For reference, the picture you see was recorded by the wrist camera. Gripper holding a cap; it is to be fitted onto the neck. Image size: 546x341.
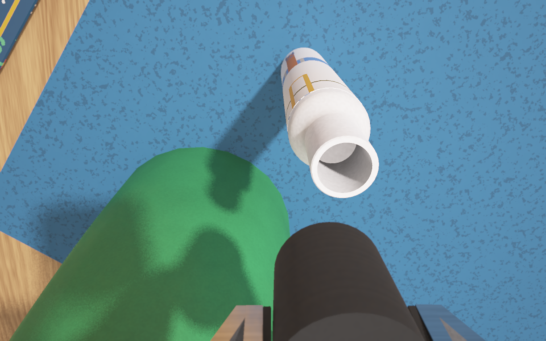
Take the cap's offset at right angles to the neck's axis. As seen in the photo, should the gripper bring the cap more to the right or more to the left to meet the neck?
It should bring it more to the right.
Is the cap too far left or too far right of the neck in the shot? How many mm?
Left, 8.1 mm
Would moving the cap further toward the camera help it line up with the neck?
Yes
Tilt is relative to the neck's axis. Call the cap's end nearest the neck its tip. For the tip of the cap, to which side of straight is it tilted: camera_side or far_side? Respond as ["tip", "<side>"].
["tip", "far_side"]
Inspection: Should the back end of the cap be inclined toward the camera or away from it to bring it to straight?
The back end should be inclined 8° away from the camera.
